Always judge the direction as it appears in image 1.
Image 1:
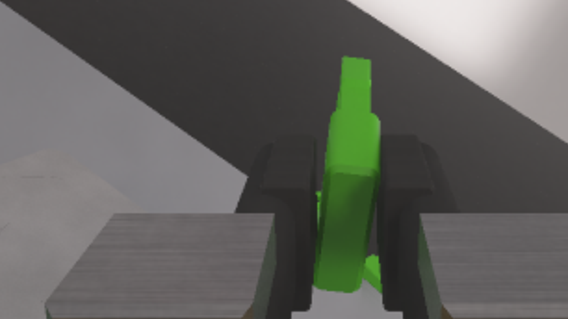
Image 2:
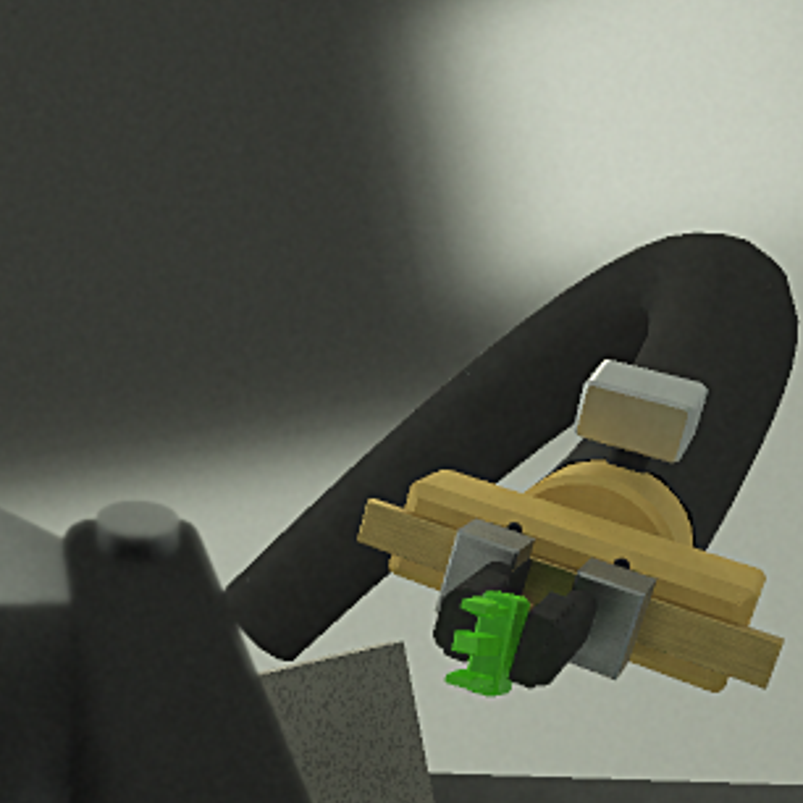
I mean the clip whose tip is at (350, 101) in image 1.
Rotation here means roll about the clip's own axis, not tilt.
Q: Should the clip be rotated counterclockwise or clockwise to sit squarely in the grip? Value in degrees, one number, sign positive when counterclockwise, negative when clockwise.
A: 7
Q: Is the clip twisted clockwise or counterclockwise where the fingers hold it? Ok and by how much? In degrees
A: clockwise, 7 degrees
